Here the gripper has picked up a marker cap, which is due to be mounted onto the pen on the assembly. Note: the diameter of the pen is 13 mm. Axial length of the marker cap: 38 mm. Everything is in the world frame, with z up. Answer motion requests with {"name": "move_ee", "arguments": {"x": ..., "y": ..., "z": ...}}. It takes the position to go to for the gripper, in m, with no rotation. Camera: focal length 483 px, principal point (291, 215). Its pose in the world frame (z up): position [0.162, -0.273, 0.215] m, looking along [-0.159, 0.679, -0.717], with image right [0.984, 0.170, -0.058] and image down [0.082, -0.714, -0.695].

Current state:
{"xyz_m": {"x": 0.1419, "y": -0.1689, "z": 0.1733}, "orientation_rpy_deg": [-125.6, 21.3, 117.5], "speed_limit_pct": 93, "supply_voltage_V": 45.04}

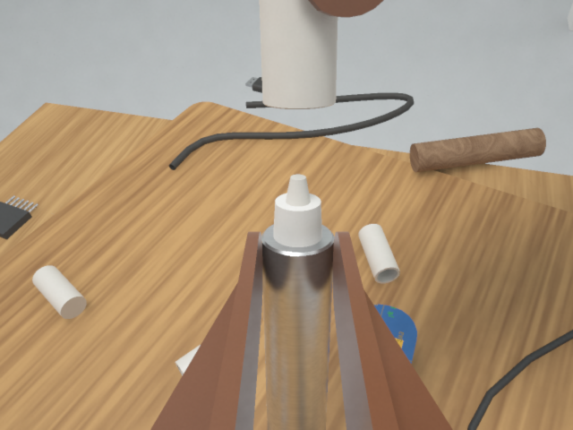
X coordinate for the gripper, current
0.1419
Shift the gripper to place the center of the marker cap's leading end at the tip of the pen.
{"name": "move_ee", "arguments": {"x": 0.1418, "y": -0.1753, "z": 0.1559}}
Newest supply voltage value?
45.04 V
